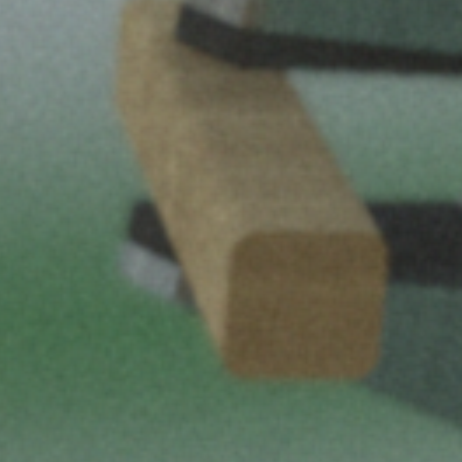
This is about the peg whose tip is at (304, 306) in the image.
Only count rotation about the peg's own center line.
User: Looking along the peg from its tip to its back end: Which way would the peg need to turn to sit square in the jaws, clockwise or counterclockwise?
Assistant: clockwise
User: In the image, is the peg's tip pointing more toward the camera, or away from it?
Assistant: toward
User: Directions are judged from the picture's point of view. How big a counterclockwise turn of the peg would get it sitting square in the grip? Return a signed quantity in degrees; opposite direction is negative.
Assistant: -11
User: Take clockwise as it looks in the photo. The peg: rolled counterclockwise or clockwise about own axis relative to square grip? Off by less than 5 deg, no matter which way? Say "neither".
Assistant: counterclockwise
